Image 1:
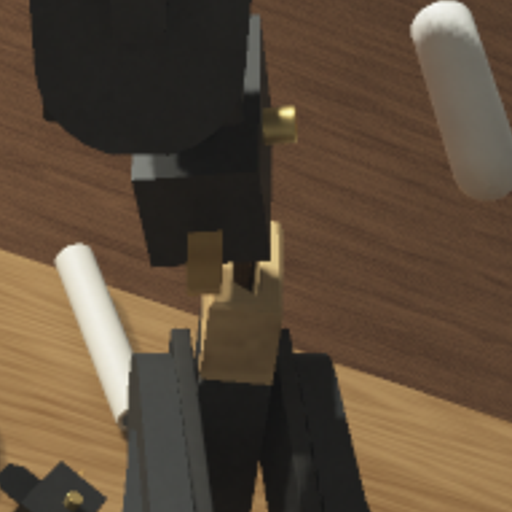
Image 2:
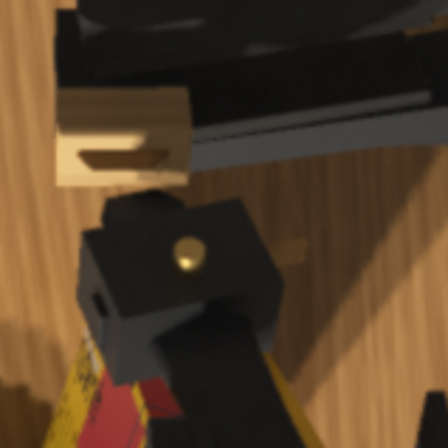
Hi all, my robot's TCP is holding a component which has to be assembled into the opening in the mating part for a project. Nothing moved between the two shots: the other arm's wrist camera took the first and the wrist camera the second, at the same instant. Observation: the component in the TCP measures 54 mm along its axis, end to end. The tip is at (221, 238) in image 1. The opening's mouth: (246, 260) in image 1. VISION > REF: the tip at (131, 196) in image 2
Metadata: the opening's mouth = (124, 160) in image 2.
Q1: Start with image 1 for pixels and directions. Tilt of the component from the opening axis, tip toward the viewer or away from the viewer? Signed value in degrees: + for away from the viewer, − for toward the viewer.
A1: +18.6

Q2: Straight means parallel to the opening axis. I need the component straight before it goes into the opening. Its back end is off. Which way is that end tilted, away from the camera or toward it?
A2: Toward the camera.

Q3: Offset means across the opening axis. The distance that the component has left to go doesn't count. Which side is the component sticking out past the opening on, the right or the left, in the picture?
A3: left

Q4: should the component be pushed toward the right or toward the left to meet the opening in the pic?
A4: toward the right

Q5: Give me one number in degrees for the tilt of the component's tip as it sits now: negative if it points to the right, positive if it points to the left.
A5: -10.1°

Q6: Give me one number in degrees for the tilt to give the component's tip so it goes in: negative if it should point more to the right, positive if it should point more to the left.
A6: +10.1°

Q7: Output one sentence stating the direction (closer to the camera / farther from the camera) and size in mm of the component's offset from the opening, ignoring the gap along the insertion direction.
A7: The component is 0.8 mm closer to the camera.

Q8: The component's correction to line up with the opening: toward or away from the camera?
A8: Away
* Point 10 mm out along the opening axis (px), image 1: (261, 158)
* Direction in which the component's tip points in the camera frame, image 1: [0.22, 0.54, 0.81]
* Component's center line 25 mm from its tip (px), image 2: (228, 398)
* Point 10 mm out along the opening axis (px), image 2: (128, 222)
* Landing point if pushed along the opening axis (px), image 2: (130, 181)
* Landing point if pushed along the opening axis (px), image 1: (218, 262)

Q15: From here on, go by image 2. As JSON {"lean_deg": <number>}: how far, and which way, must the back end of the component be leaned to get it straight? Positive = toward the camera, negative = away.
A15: {"lean_deg": 13.5}
